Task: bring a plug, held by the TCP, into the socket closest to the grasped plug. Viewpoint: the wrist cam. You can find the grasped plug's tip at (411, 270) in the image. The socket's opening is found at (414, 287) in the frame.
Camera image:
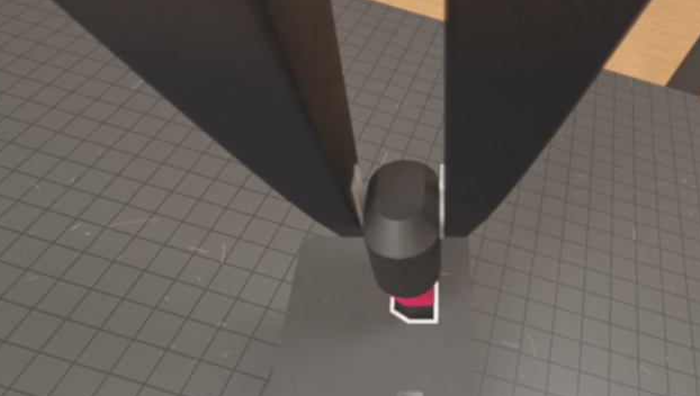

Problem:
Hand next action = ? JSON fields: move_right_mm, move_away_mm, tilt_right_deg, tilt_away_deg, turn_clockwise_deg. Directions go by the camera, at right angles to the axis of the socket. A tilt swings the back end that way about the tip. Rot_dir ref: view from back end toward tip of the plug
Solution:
{"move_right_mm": 0.5, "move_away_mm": 3.1, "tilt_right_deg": 0, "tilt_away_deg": 0, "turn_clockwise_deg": 0}

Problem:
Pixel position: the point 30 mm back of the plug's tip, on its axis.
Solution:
(403, 209)

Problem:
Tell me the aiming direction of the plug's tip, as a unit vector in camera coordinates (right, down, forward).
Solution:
[0.00, 0.57, 0.82]

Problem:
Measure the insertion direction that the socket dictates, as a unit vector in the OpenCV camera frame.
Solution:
[0.00, 0.57, 0.82]

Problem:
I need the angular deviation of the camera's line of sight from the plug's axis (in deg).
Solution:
29.5°

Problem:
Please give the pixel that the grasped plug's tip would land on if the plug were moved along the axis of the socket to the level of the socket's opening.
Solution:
(414, 295)

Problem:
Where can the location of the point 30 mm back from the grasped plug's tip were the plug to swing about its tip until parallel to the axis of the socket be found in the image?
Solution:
(403, 209)
